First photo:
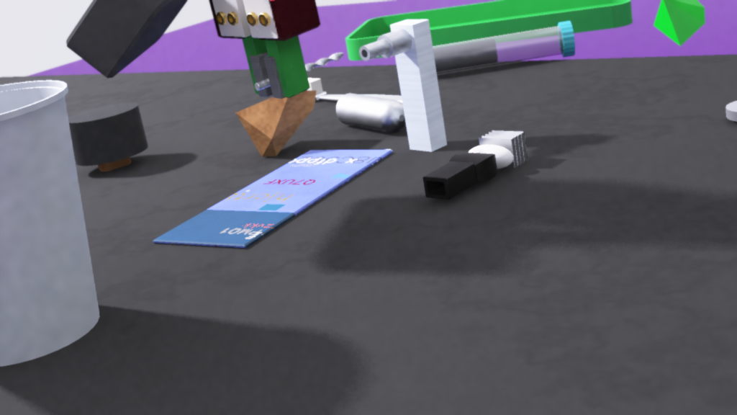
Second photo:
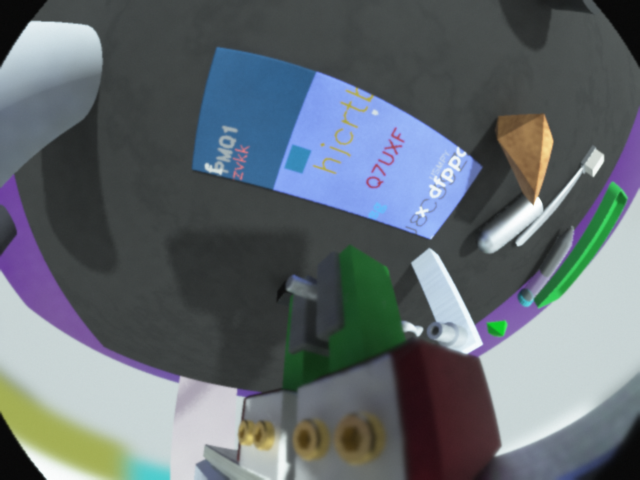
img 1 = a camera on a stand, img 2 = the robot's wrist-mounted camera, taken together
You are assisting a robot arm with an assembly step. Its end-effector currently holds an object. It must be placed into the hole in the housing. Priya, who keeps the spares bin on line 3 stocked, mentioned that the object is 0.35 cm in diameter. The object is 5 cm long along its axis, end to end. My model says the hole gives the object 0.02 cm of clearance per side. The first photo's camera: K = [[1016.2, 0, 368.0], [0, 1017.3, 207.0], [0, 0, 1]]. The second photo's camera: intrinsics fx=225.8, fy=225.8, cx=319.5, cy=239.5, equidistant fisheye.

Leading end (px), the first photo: (341, 55)
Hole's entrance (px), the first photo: (364, 53)
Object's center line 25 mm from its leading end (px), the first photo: (301, 70)
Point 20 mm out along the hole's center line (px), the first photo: (333, 64)
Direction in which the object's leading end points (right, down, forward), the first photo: [0.71, -0.36, 0.61]
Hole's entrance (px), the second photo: (434, 330)
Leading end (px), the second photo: (419, 331)
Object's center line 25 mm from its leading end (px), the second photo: (372, 315)
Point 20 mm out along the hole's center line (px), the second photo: (408, 322)
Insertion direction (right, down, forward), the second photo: [0.79, 0.42, 0.44]
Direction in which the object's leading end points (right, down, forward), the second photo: [0.79, 0.44, 0.42]
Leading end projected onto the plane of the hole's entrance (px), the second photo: (437, 336)
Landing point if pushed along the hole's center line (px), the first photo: (363, 47)
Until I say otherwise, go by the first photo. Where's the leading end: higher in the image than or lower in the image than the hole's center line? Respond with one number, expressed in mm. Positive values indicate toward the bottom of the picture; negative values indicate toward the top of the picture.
-2.6
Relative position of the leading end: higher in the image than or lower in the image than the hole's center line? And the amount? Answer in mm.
2.6 mm higher
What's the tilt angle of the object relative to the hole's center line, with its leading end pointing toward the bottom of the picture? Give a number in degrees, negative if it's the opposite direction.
-2
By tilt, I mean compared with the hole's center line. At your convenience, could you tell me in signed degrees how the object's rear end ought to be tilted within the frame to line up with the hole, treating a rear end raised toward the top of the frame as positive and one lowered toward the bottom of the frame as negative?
+2°
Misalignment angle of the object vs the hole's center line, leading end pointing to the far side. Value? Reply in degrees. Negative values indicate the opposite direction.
-1
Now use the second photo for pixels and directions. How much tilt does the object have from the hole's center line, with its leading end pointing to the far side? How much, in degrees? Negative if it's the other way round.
-1
